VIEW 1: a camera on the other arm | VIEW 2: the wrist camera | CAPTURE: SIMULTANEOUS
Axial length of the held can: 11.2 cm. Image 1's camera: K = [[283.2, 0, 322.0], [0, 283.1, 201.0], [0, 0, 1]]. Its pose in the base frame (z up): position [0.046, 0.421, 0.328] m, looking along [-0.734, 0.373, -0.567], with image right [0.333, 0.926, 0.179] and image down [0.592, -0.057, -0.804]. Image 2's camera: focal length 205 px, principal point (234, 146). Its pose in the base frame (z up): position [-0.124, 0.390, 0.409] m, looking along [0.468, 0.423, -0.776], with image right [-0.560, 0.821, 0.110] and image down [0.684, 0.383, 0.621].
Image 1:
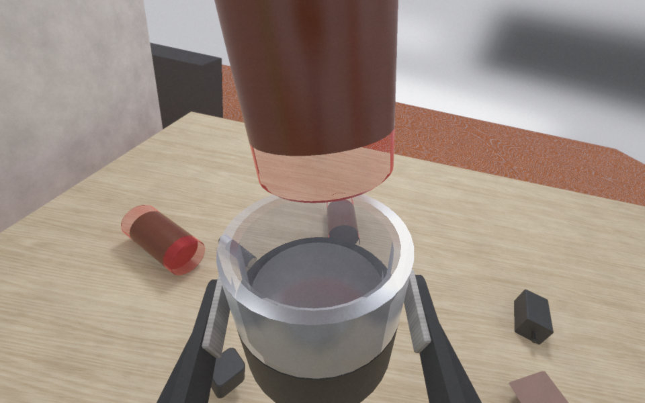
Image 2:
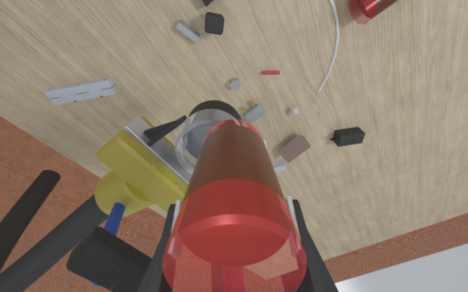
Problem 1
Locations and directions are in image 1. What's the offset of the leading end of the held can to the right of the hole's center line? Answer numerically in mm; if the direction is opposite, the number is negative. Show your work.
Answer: Leading end at (325, 171), hole at (315, 236)
Gap along the axis ≈ 11.8 mm
Pushed straight in, it lands at (325, 196)
Its miss has a component of 11.0 px to the right
Scale that way ≈ 2.68 px/mm
Offset = 11.0 / 2.68 = 4.1 mm
So: 4.1
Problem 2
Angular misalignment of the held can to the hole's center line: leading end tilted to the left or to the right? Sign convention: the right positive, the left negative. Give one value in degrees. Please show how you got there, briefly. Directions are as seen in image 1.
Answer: Leading end at (325, 171)
50 mm back along its center line: (309, 17)
If it were straight, that would be at (324, 16)
The difference has a component of 15.1 px to the left
At about 3.45 px/mm, that's 15.1 / 3.45 = 4.4 mm
Its rear end leans asin(4.4 / 50) = 5° that way, so its leading end points to the right
So: 5
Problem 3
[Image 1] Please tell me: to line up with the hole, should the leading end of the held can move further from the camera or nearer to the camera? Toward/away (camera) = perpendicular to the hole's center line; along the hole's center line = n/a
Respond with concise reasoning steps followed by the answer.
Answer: Image 1: leading end at (325, 171), hole at (315, 236)
Image 2: leading end at (233, 147), hole at (210, 152)
Let g be the gap along the axis, d the offset away from image 1's camera, and s the offset to the right in image 1
s ≈ 4.1 mm
In image 1 it looks 24.9 mm out along the axis: 0.75 g + 0.67 d - 0.02 s = 24.9
In image 2 it looks -7.3 mm out along the axis: 0.53 g - 0.65 d + 0.55 s = -7.3
Solving: g = 11.7 mm, d = 24.2 mm
So: nearer
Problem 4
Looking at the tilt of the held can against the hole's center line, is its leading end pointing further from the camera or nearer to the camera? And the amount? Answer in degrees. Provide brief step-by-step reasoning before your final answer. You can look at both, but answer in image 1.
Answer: If it were straight, the held can would be seen about 61° from end-on
It's seen about 65° from end-on
Its rear end leans 65 - 61 = 4° further from the camera, so its leading end points nearer to the camera
So: nearer, 4°
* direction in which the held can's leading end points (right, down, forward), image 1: [0.10, 0.85, 0.51]
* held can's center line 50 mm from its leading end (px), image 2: (234, 179)
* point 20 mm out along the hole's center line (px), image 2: (207, 164)
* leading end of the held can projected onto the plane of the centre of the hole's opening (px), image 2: (233, 141)
